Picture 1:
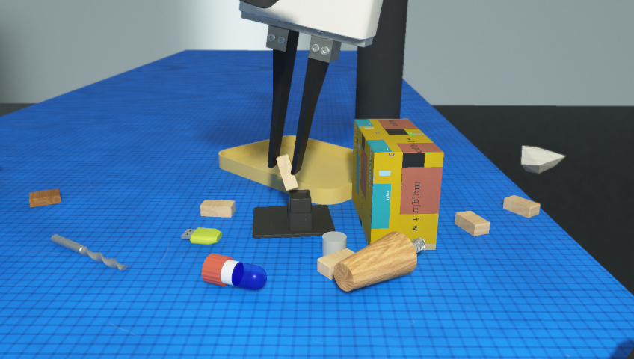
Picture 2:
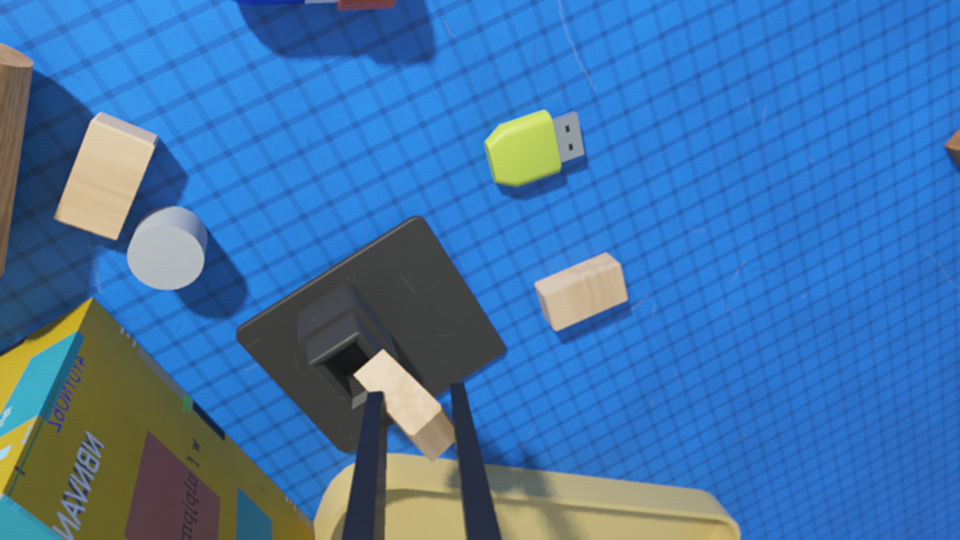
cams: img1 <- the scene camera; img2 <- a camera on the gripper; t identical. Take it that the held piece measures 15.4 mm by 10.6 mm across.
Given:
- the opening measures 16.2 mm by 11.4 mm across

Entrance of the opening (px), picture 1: [299, 194]
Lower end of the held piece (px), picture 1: [292, 188]
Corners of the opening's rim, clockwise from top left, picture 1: [292, 191], [305, 190], [307, 197], [293, 197]
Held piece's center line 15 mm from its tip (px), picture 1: [287, 171]
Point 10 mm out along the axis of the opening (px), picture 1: [299, 183]
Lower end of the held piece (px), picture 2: [378, 375]
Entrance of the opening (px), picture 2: [355, 374]
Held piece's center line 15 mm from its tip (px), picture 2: [407, 404]
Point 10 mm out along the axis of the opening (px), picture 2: [359, 393]
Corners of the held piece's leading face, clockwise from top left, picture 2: [355, 373], [380, 351], [400, 377], [376, 399]
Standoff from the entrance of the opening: 5.0 mm
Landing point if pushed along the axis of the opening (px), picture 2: [376, 366]
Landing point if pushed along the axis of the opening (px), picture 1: [292, 193]
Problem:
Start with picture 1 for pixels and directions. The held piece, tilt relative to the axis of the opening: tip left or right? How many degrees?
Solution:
17° right
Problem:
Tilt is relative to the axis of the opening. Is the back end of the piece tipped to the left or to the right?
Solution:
left
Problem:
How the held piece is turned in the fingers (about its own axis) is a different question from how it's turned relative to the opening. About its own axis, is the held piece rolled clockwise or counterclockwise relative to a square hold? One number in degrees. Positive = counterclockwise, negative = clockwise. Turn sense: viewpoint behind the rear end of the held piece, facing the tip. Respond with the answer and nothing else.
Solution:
21
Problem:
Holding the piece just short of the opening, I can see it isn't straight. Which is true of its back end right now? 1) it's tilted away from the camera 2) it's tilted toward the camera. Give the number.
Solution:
1
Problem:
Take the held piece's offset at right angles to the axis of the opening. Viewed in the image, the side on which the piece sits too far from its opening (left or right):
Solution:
Left
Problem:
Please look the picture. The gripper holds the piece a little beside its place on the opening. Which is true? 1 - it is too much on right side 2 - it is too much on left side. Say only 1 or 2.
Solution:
2
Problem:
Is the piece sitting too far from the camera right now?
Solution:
Yes
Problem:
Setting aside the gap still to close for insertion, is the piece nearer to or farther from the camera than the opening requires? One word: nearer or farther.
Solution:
farther
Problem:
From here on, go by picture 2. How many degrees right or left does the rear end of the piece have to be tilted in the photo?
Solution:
20° left.
